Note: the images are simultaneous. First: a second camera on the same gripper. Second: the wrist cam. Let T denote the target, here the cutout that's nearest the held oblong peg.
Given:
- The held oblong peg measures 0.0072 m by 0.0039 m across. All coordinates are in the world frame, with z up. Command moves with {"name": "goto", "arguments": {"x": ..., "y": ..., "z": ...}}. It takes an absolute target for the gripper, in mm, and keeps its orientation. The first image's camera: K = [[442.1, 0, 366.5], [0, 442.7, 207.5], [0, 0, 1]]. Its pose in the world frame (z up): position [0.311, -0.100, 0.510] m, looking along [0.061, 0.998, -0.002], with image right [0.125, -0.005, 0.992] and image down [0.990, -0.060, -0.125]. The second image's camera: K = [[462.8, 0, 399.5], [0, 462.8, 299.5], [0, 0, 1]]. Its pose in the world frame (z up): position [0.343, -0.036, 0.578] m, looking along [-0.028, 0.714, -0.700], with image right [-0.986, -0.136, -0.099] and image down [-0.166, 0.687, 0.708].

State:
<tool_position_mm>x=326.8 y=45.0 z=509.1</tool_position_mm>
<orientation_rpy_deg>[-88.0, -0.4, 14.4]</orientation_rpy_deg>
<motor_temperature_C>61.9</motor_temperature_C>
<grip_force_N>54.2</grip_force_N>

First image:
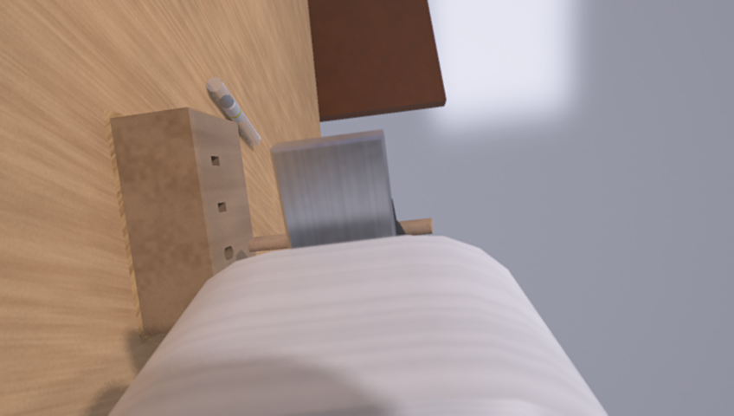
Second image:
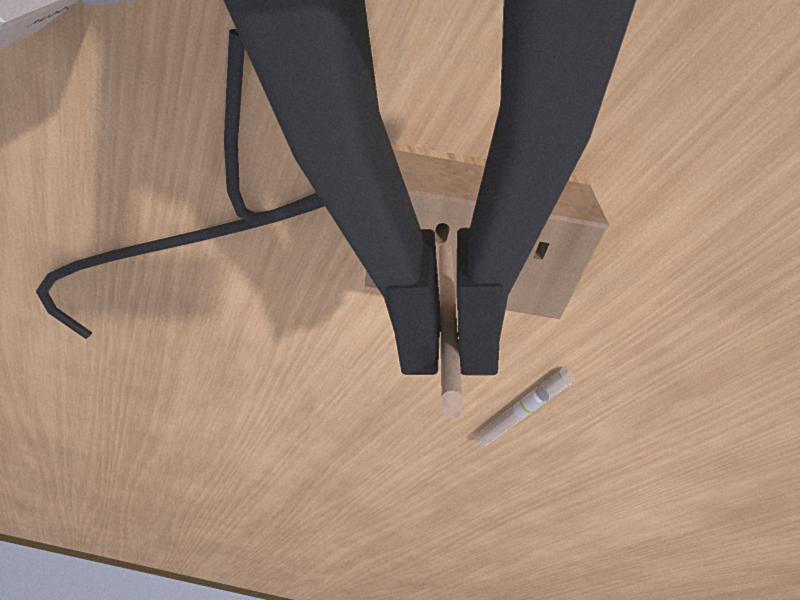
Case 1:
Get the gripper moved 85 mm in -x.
{"name": "goto", "arguments": {"x": 241.8, "y": 45.0, "z": 509.1}}
